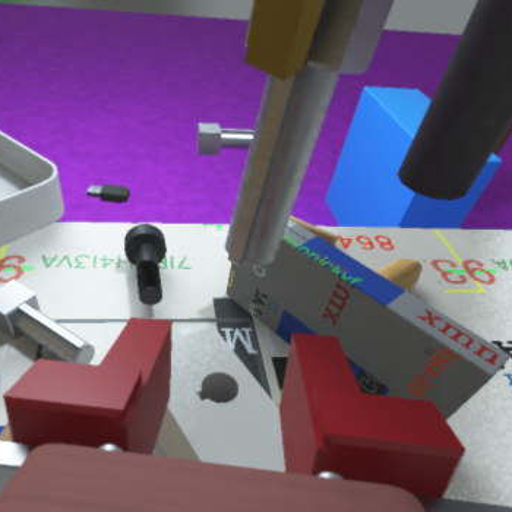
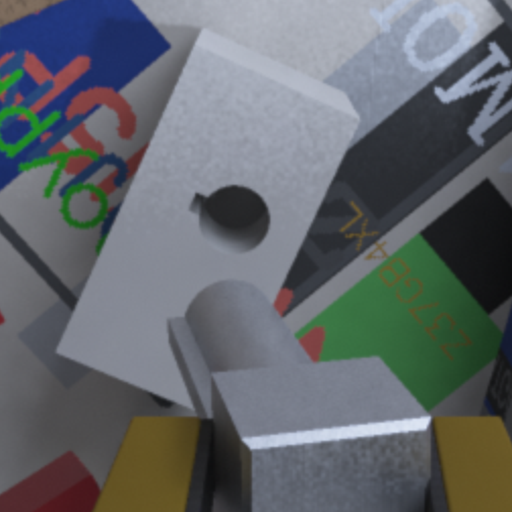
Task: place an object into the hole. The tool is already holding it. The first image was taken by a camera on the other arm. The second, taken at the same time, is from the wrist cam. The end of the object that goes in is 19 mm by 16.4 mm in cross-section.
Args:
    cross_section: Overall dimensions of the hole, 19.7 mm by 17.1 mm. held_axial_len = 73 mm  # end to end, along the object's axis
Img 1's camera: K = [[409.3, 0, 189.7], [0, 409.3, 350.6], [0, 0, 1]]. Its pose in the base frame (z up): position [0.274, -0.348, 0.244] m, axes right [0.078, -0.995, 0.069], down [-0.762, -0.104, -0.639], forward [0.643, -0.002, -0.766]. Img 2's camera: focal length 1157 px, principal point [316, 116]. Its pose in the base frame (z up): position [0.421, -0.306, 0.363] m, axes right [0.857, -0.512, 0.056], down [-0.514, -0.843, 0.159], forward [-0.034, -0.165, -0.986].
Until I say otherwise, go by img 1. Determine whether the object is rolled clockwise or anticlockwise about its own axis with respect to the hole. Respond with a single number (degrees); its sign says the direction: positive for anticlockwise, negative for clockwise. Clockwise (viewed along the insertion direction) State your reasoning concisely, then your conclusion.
Across its tip, its midline runs from [229, 244] to [269, 263]
Matched to the hole, that would run from [235, 242] to [263, 265]
So it's rolled about 25° anticlockwise
Answer: 25
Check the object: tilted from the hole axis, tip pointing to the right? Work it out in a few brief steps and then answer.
Tip at [249, 253]
30 mm back along its center line: [279, 153]
If it were straight, that would be at [269, 158]
The difference has a component of 8.4 px to the right
At about 3.81 px/mm, that's 8.4 / 3.81 = 2.2 mm
Its rear end leans asin(2.2 / 30) = 4° that way, so its tip points to the left
Answer: no
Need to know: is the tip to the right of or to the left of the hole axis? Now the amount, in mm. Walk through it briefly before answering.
Tip at [249, 253], hole at [220, 387]
Gap along the axis ≈ 74.0 mm
Pushed straight in, it lands at [220, 387]
Its miss has a component of 0.1 px to the left
Scale that way ≈ 2.21 px/mm
Offset = 0.1 / 2.21 = 0.0 mm
Answer: 0.0 mm
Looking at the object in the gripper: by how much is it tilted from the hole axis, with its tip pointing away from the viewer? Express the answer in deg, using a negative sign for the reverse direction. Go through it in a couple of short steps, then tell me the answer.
If it were straight, the object would be seen about 54° from end-on
It's seen about 65° from end-on
Its rear end leans 65 - 54 = 11° away from the viewer, so its tip points toward the viewer
Answer: -11
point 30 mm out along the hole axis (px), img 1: [229, 344]
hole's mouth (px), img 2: [234, 219]
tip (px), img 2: [228, 322]
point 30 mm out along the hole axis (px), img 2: [232, 254]
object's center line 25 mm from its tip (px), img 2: [257, 374]
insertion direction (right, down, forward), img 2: [-0.06, -0.16, 0.99]
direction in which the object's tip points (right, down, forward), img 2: [-0.25, -0.15, 0.96]
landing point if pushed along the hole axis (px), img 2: [234, 219]
